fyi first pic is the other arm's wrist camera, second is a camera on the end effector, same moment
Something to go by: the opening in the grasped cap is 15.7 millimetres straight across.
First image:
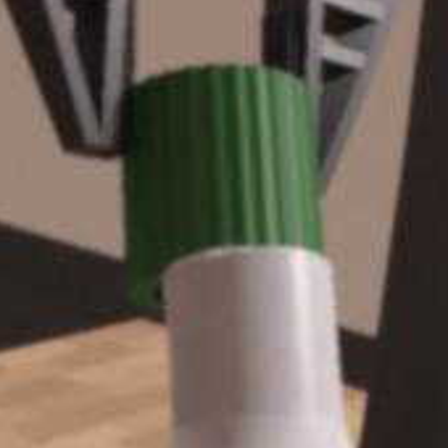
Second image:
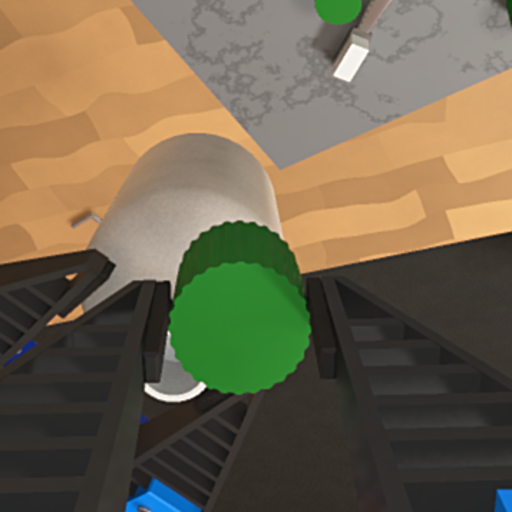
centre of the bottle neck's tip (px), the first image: (247, 270)
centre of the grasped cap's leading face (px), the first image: (226, 291)
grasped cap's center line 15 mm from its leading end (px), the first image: (218, 159)
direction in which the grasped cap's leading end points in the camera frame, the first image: [0.07, 0.96, -0.26]
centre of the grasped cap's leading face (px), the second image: (238, 278)
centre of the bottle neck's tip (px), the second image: (172, 365)
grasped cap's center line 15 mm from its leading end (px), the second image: (239, 311)
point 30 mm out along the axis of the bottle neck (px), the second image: (157, 457)
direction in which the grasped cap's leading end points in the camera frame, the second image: [-0.02, -0.22, 0.98]
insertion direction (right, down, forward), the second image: [-0.02, -0.22, 0.98]
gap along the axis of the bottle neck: 0.0041 m
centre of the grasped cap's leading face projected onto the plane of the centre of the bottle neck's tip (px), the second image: (238, 270)
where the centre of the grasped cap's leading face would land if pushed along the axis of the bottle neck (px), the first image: (228, 328)
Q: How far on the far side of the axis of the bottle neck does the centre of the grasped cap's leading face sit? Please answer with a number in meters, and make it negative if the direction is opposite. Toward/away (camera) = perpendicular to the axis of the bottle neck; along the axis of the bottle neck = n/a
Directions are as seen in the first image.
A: 0.0222
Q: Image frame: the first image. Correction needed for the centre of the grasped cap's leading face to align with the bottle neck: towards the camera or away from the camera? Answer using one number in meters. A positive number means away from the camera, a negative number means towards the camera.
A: -0.0222
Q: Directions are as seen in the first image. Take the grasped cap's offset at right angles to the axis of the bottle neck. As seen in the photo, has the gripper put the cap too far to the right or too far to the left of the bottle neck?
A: It has put it too far to the left.
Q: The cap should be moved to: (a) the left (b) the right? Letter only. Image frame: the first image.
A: b
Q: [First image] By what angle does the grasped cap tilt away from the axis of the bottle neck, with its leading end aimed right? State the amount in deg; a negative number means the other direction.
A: 0
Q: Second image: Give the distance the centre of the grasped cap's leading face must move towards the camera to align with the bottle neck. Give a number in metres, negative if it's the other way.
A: -0.0196
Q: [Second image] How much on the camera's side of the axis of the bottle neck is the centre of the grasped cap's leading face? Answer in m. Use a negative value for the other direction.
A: 0.0196
